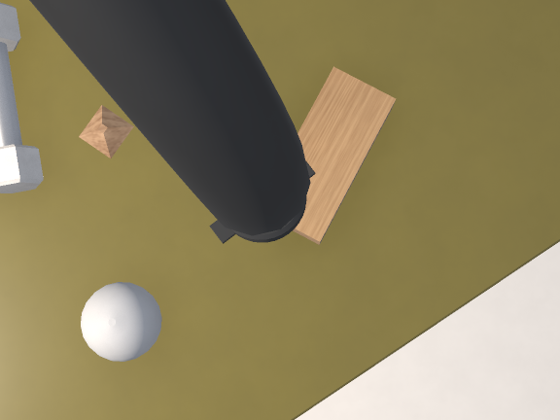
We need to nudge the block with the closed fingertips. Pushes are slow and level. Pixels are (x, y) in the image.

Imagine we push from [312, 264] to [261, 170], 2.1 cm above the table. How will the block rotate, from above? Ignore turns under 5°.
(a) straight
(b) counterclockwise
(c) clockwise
c
